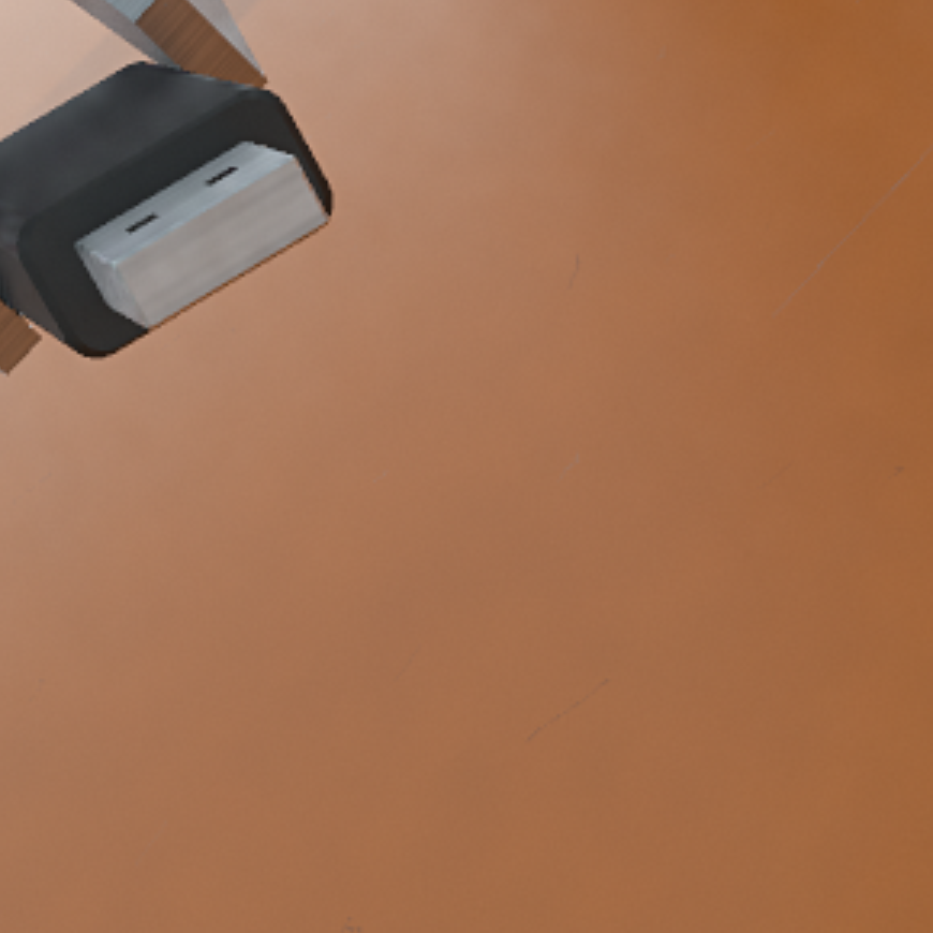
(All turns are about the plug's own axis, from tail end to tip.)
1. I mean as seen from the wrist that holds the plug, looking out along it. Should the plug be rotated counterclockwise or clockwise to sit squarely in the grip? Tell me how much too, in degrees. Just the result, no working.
18° clockwise
